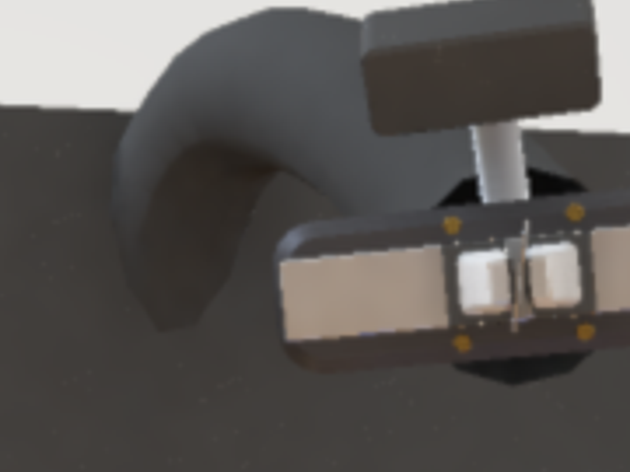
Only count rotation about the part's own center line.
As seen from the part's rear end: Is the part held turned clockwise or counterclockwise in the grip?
counterclockwise
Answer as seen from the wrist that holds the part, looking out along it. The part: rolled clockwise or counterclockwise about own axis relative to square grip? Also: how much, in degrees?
counterclockwise, 12°
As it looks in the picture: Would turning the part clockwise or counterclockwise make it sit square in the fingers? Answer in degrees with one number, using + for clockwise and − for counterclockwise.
-12
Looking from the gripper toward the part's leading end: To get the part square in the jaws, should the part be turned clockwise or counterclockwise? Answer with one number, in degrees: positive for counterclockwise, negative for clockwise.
-12
